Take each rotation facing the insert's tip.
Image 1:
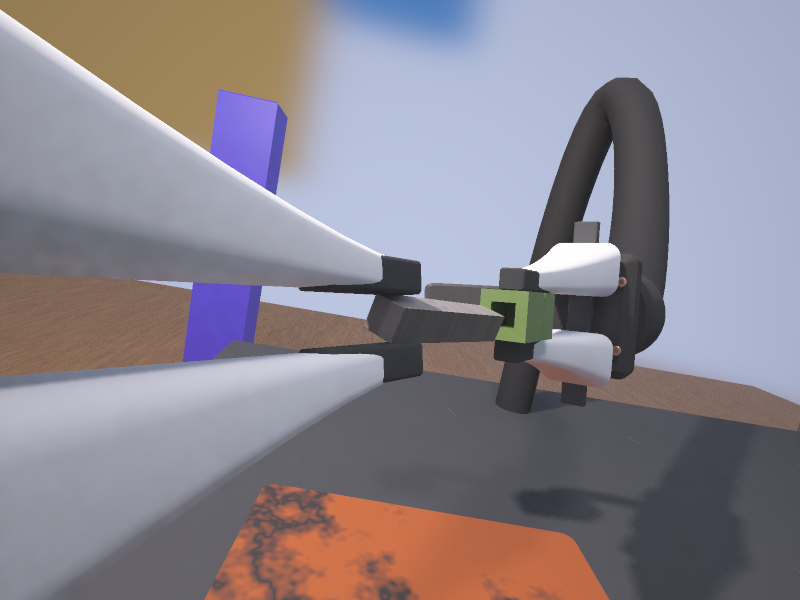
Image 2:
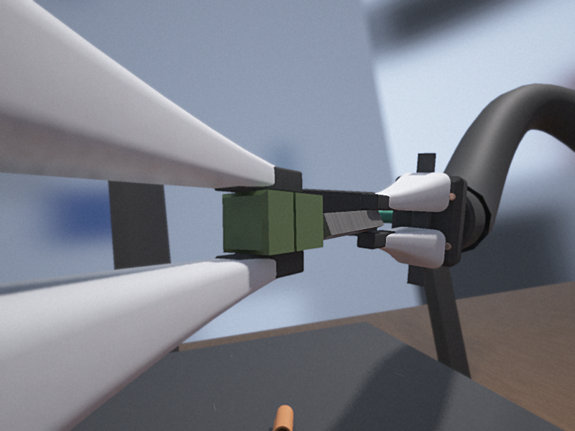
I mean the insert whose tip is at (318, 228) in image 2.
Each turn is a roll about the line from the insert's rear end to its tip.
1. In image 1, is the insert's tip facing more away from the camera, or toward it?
Away
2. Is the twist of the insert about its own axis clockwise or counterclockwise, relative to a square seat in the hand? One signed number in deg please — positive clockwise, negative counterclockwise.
-26
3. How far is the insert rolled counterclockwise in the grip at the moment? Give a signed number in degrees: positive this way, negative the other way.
26
